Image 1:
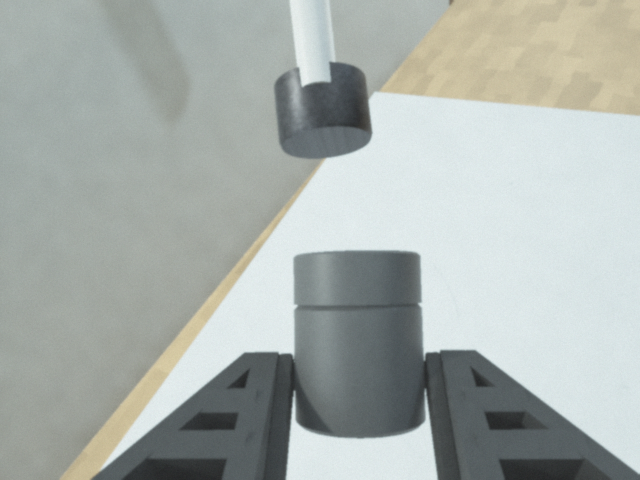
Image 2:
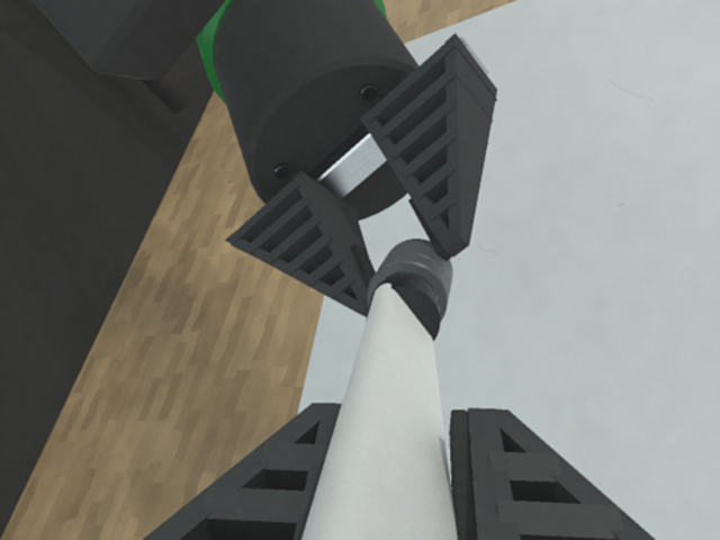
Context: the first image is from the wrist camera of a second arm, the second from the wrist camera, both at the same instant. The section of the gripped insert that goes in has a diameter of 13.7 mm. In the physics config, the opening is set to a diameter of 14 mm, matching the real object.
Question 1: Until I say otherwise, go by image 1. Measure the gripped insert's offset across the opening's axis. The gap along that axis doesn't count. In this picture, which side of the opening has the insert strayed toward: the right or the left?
It has strayed toward the left.
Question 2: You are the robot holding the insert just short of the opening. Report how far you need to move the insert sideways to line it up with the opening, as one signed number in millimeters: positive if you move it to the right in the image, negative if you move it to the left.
+4 mm
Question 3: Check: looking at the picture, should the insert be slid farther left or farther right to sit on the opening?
Farther right
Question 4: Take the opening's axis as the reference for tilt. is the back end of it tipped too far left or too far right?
left
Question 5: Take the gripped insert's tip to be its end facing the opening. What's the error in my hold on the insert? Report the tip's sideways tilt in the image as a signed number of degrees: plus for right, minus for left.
5°
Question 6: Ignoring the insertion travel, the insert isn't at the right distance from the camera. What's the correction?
Move it farther from the camera.
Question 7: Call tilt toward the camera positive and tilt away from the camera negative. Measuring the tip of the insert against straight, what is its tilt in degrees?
+4°
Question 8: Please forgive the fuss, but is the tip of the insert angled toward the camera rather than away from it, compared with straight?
Yes
